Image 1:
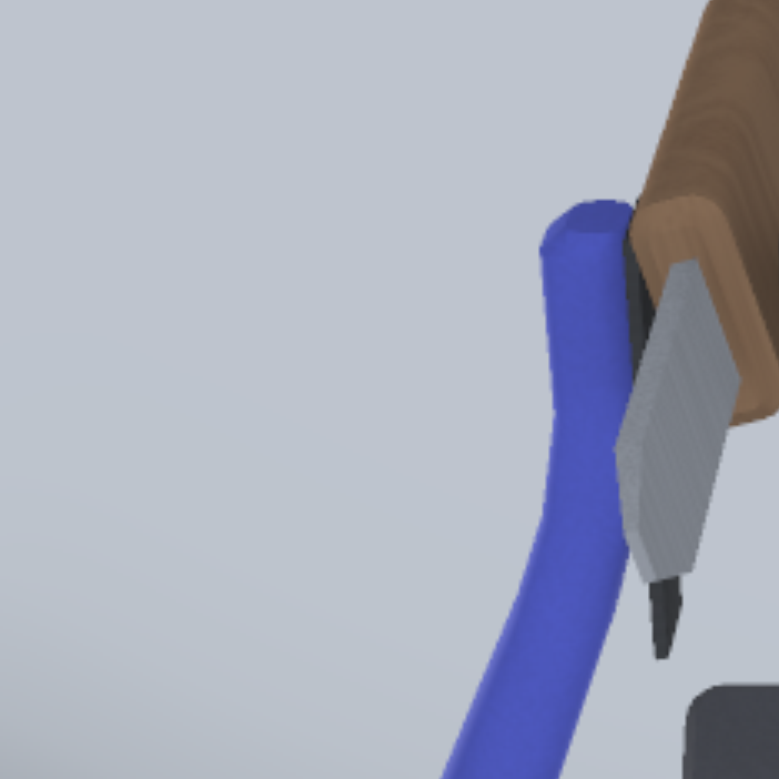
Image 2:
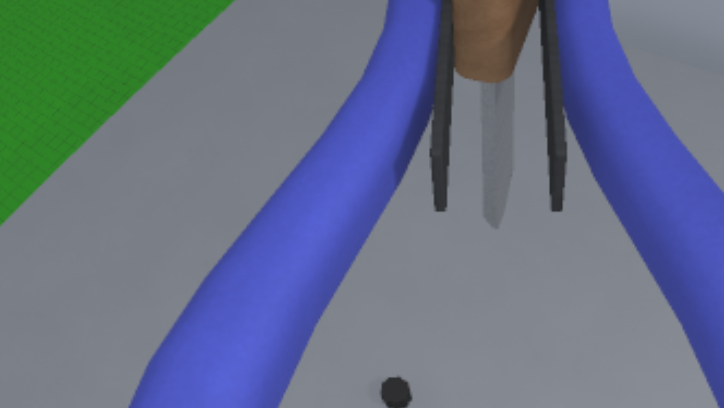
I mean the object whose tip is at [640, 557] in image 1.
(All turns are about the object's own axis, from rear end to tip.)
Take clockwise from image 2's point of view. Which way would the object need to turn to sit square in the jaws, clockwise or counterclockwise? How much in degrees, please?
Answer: counterclockwise, 15°
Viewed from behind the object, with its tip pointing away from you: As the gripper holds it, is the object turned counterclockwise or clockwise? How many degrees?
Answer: clockwise, 15°
